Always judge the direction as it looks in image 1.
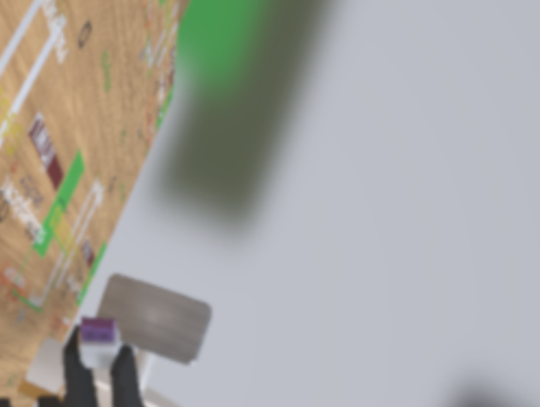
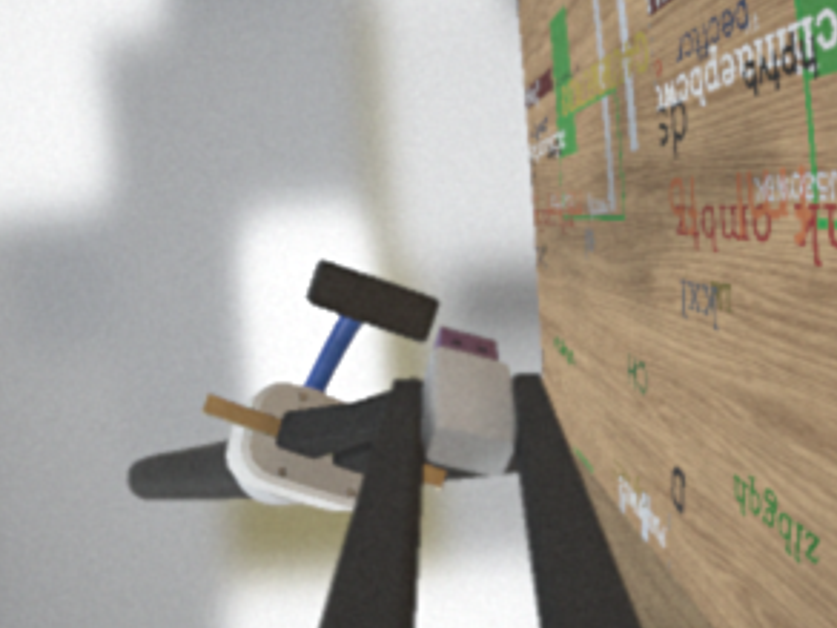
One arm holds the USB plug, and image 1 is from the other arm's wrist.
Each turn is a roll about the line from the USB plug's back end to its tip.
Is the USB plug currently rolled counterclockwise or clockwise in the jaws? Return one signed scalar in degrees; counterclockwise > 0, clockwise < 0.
20
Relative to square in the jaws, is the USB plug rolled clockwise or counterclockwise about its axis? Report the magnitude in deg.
counterclockwise, 20°
